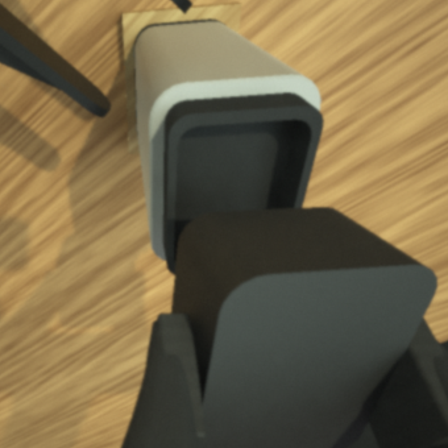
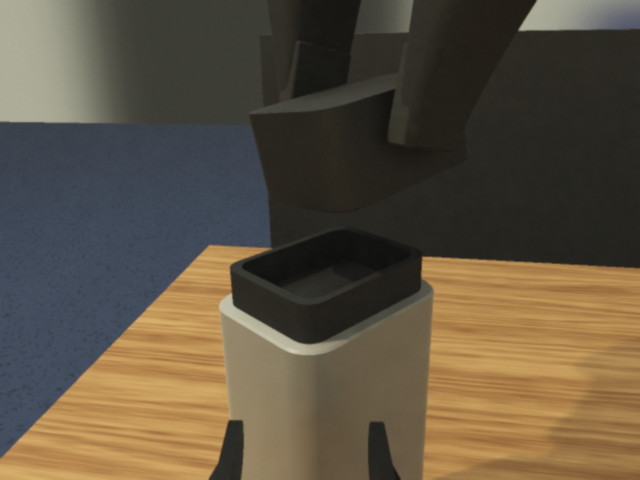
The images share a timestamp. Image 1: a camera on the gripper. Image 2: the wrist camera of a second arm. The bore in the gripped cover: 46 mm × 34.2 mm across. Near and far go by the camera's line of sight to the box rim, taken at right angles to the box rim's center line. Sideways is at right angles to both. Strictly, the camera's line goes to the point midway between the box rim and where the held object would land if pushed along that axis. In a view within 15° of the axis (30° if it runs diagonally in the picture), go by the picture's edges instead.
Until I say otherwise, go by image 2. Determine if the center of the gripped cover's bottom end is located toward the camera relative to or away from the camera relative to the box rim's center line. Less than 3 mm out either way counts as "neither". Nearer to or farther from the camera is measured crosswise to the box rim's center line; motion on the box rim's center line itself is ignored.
Away
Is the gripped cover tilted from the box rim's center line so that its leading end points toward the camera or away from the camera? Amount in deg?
Toward, 1°
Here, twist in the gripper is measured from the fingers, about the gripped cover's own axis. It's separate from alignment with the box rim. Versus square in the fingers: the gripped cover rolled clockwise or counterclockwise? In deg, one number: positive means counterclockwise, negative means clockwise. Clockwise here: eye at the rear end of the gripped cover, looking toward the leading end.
0
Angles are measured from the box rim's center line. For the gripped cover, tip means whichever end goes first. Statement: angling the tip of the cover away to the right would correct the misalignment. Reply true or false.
false
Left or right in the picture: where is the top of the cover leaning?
Left
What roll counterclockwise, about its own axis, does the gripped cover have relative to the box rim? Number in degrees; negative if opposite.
-5
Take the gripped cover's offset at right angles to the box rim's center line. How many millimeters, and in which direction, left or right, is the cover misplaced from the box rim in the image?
11.2 mm, right
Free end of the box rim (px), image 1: (235, 204)
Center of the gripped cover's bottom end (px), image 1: (247, 305)
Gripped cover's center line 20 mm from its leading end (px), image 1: (290, 366)
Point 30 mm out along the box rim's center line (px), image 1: (272, 282)
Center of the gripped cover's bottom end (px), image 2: (369, 178)
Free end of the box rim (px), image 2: (328, 259)
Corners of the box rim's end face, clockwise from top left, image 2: (222, 266), (342, 224), (430, 252), (307, 309)
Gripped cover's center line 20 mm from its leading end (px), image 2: (355, 105)
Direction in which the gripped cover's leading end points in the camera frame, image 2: [0.20, 0.92, 0.33]
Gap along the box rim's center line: 19.1 mm
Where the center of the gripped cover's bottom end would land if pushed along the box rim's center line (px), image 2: (368, 242)
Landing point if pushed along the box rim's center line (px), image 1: (228, 257)
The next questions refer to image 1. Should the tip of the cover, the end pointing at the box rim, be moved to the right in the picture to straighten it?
Yes
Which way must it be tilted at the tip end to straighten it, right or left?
right
